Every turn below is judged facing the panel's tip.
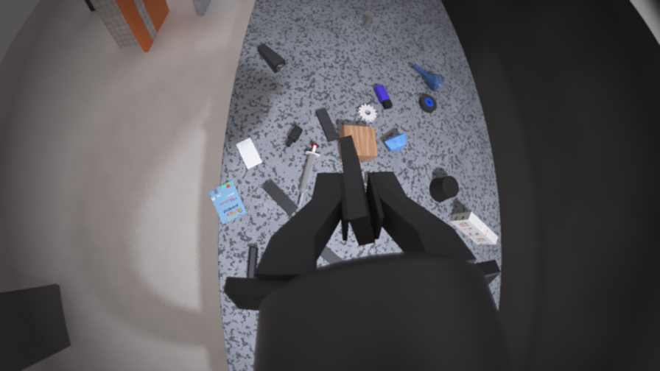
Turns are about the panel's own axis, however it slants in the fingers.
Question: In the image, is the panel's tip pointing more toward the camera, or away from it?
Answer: away

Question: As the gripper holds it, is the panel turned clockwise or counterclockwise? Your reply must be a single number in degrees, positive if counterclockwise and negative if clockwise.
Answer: -18
